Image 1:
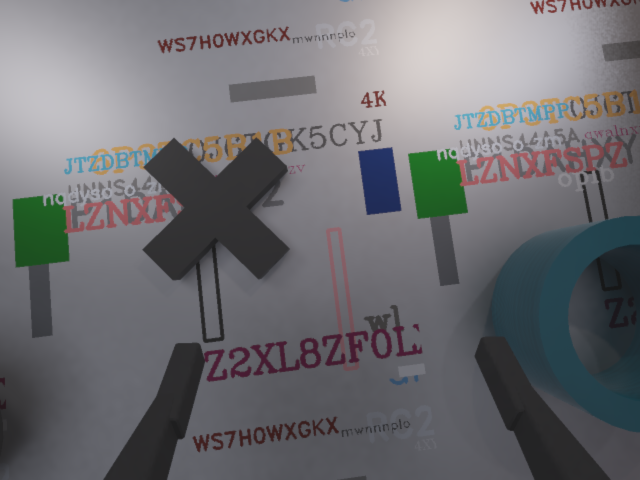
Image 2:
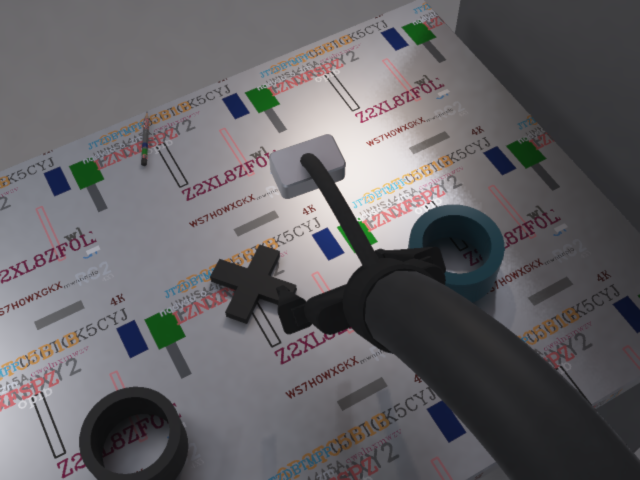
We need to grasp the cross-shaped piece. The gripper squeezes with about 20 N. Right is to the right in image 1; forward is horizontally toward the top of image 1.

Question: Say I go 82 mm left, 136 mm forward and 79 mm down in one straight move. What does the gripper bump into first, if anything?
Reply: Nothing
